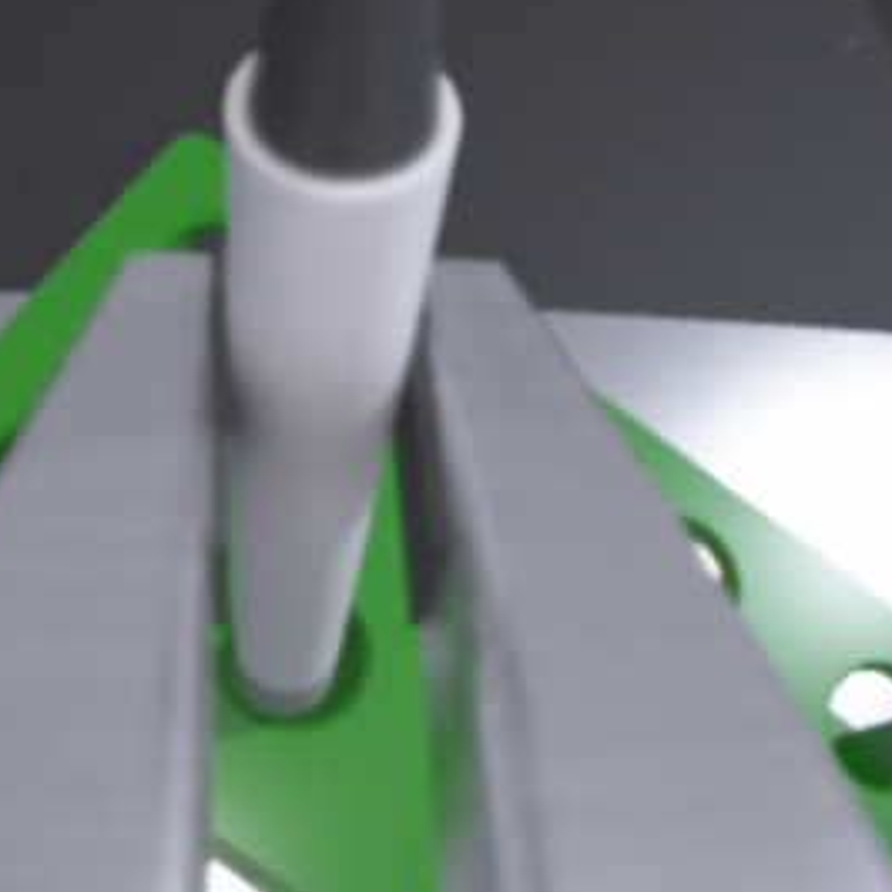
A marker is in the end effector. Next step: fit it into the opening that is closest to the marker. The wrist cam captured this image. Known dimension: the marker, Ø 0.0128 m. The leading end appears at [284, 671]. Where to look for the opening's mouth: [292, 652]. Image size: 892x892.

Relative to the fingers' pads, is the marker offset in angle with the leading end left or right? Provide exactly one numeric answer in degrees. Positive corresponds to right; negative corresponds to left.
1
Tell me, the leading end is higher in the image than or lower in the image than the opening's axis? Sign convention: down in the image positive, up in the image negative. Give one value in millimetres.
3.0
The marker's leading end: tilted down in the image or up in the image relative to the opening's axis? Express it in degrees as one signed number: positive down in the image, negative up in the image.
5
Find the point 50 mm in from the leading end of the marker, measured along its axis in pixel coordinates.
[299, 527]
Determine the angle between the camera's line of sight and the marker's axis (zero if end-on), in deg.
16 degrees
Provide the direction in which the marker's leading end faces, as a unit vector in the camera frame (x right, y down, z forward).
[-0.05, 0.44, 0.90]
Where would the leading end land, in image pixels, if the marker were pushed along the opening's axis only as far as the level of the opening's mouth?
[282, 673]
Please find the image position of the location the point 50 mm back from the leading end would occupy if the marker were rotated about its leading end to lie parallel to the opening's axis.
[351, 570]
